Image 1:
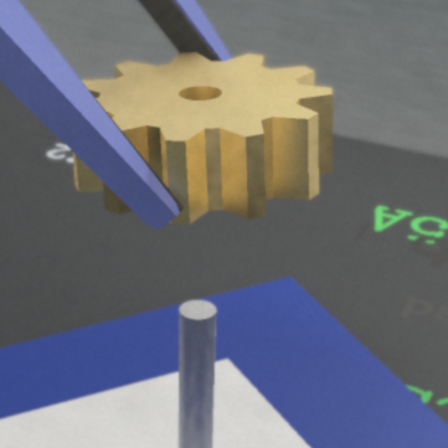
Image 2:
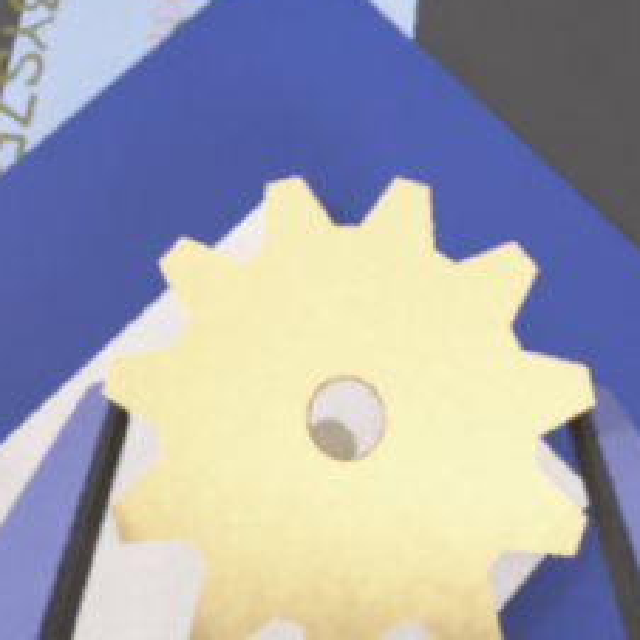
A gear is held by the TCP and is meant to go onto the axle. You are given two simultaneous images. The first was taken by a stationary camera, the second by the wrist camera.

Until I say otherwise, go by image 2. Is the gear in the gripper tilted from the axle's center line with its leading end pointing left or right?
right
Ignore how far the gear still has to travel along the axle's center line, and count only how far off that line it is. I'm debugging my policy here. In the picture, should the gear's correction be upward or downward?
Downward
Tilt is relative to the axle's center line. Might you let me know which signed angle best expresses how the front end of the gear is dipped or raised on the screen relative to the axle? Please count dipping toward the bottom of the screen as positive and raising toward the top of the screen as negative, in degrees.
-5°
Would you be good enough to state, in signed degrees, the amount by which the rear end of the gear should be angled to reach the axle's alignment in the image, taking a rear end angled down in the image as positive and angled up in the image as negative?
-5°
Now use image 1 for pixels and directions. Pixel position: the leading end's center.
(204, 171)
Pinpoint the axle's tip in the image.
(197, 309)
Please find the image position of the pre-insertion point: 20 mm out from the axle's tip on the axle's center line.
(199, 211)
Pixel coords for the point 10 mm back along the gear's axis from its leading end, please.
(201, 115)
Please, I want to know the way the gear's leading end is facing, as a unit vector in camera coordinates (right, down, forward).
[0.01, 0.88, 0.48]
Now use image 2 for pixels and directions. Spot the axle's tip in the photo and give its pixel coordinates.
(329, 447)
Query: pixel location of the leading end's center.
(346, 419)
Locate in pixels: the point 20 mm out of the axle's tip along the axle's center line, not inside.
(338, 433)
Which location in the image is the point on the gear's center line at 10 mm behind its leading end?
(346, 418)
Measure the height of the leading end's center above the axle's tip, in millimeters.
28
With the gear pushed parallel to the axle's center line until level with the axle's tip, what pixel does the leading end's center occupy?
(332, 441)
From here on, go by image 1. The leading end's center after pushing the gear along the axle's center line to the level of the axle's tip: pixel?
(201, 311)
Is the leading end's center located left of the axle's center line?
no
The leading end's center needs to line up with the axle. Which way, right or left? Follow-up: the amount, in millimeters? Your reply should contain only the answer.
1 mm left
